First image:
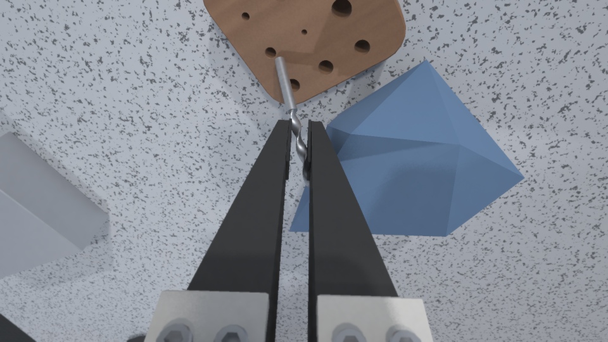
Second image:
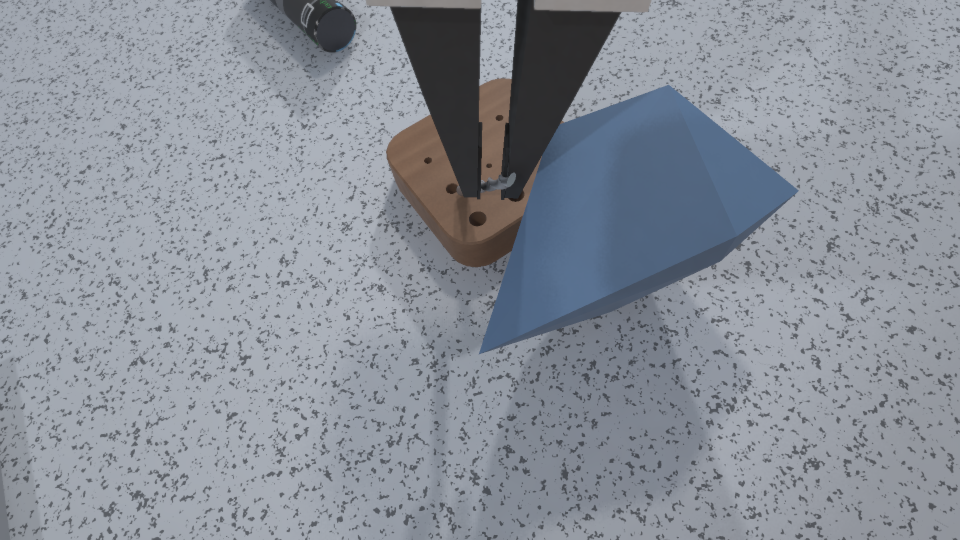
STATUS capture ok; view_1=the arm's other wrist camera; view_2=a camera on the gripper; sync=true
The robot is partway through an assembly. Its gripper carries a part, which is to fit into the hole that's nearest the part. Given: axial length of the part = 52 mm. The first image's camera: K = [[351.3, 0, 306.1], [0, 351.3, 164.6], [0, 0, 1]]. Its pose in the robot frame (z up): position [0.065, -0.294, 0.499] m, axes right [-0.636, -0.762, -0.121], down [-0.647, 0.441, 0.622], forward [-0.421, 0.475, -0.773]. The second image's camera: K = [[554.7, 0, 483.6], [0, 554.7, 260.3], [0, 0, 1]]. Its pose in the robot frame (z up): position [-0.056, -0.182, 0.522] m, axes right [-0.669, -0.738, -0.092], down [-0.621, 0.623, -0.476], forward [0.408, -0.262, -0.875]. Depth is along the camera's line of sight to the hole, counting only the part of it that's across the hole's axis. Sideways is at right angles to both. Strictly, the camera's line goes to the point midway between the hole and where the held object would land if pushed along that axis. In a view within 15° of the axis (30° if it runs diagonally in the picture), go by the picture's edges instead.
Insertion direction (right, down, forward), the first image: [0.12, -0.62, 0.77]
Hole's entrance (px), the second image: (452, 188)
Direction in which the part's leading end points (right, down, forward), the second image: [-0.28, -0.07, 0.96]
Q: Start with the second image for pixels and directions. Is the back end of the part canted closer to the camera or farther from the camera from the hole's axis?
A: Closer
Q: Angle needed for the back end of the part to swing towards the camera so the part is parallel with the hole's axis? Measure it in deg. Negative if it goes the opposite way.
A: -37
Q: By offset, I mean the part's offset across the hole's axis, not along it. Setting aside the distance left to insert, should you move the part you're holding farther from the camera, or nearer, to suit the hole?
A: Farther
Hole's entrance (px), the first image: (270, 52)
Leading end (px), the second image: (461, 190)
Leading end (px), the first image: (279, 59)
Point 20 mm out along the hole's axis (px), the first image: (258, 74)
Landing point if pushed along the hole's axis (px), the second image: (462, 192)
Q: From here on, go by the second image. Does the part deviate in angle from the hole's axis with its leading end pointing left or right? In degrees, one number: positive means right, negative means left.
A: -14
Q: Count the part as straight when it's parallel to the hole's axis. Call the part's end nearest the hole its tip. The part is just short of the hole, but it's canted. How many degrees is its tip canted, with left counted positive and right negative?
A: +14°
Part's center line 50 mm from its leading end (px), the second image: (509, 180)
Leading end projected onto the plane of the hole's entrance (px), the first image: (279, 58)
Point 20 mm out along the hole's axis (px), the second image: (442, 150)
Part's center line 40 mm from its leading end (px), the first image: (302, 154)
